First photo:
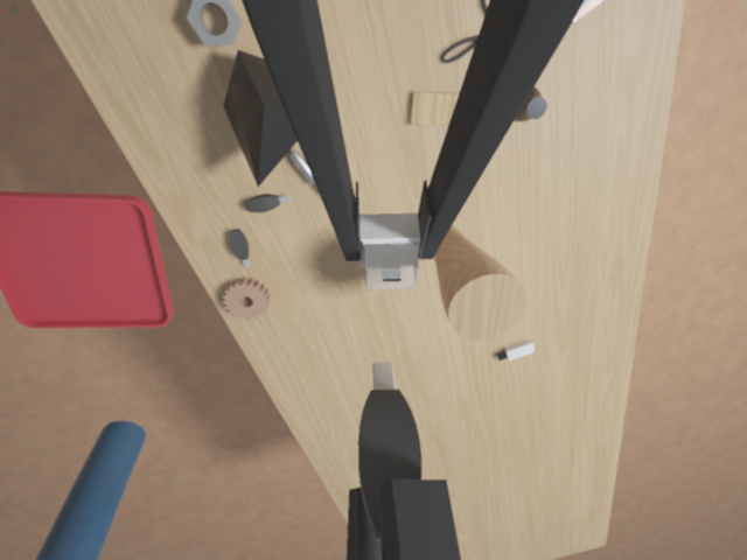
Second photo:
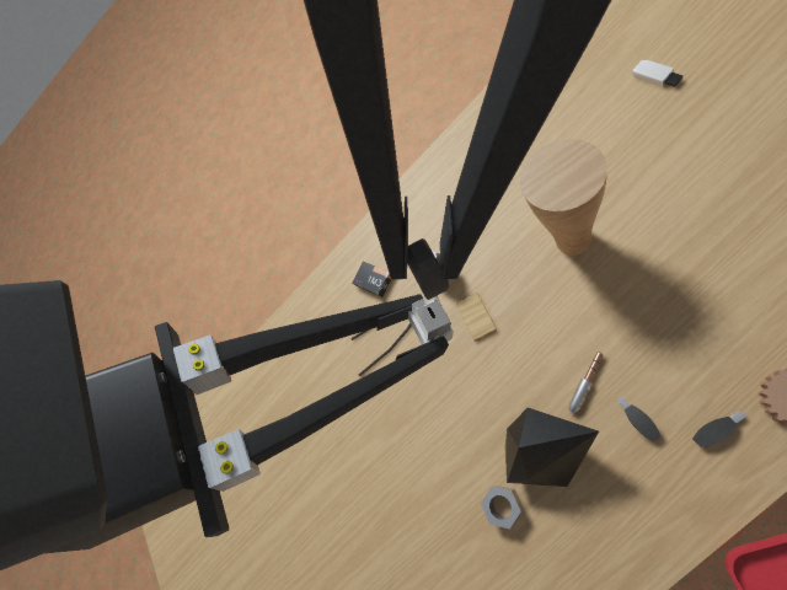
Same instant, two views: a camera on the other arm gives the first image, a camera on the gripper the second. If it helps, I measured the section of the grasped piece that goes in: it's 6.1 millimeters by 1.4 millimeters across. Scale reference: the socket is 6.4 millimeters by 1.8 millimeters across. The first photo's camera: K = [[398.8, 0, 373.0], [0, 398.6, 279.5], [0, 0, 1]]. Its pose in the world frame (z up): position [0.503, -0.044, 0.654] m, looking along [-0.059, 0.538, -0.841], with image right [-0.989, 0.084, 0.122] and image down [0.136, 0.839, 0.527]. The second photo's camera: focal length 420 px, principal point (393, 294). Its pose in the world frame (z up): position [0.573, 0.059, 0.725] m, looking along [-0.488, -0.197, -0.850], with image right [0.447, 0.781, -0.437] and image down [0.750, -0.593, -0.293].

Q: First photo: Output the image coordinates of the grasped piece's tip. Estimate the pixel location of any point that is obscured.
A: (382, 363)

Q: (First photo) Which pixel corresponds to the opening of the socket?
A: (391, 280)

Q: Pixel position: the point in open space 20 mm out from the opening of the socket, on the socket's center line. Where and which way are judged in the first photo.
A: (395, 334)

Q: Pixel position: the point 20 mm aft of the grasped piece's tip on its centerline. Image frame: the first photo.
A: (387, 431)

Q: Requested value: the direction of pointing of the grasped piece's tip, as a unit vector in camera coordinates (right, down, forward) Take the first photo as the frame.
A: [-0.04, -0.71, 0.70]

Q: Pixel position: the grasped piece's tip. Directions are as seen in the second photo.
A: (435, 296)

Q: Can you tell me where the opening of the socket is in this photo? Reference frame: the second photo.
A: (431, 312)

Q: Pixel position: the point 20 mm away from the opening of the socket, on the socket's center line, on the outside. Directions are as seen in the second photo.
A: (433, 295)

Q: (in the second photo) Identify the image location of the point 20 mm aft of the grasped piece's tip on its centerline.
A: (429, 277)

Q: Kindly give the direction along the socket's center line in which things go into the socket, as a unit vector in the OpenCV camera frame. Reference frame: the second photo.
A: [0.05, 0.42, 0.91]

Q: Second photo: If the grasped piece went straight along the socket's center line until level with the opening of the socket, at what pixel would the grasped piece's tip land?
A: (432, 322)

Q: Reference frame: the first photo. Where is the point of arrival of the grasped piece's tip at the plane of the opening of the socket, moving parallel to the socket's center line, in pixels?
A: (378, 277)

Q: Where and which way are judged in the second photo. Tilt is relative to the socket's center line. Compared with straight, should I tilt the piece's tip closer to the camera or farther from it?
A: Closer to the camera.

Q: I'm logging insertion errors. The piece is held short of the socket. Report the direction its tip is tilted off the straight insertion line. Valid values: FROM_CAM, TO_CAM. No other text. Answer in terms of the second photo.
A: FROM_CAM

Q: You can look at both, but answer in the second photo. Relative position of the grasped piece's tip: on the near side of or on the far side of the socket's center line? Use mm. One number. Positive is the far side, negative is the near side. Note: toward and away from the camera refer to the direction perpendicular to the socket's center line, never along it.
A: -4.8

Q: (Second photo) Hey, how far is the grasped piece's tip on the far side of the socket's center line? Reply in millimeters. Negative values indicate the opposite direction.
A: -4.8

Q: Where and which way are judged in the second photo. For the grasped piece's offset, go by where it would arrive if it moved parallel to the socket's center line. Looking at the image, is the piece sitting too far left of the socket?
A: No

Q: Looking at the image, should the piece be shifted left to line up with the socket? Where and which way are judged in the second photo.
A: Yes

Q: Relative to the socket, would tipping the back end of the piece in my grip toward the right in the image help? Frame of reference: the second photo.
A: Yes

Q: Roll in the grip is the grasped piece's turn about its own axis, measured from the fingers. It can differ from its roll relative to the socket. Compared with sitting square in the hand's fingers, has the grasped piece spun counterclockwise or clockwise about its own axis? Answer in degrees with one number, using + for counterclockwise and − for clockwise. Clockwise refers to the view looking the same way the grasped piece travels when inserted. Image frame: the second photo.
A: 24
